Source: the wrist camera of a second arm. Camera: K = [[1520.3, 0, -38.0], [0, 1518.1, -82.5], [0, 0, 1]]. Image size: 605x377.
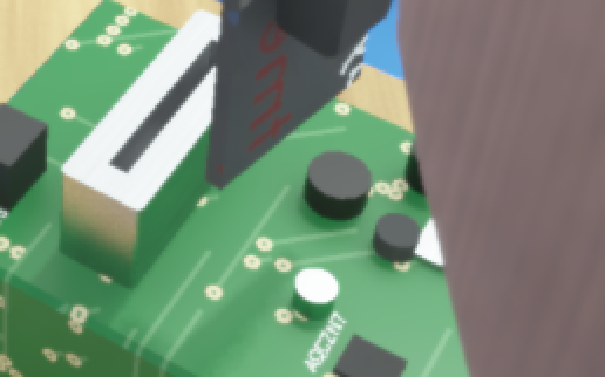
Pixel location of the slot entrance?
(171, 103)
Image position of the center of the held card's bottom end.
(284, 128)
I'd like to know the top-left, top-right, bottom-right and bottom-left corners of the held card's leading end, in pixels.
(204, 181), (344, 69), (359, 78), (220, 192)
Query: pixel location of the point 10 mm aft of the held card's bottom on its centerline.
(294, 59)
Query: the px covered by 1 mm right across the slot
8.8
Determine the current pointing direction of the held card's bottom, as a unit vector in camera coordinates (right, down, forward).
[0.03, 0.80, 0.61]
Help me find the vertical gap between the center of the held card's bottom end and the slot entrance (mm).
7 mm
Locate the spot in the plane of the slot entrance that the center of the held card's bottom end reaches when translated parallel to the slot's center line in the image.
(277, 172)
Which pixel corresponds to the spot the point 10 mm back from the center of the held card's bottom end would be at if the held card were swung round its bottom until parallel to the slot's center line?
(296, 61)
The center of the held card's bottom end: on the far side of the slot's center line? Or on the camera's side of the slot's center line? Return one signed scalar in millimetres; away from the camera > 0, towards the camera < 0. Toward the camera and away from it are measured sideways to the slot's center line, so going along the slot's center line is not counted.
-8
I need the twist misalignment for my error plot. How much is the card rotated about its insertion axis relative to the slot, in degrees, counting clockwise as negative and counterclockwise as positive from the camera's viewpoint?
-11.9°
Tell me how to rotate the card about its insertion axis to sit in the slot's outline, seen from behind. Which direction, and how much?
Counterclockwise, 11.9 degrees
